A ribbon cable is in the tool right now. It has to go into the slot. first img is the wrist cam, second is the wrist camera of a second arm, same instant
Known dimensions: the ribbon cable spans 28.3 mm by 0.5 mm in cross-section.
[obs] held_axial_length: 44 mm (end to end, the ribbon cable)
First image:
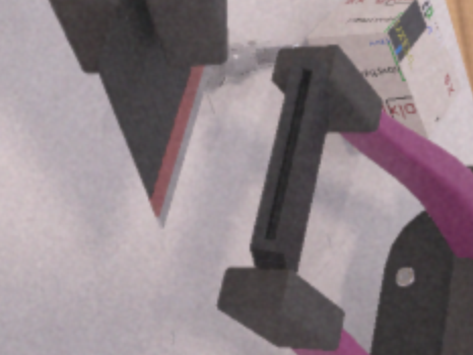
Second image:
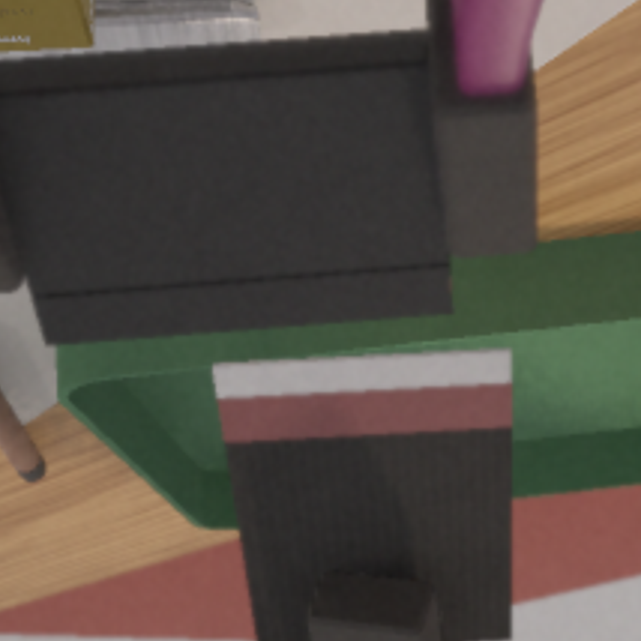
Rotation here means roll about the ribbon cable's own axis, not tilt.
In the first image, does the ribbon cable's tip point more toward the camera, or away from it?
away
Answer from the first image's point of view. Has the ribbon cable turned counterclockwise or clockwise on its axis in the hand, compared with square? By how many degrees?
15 degrees clockwise
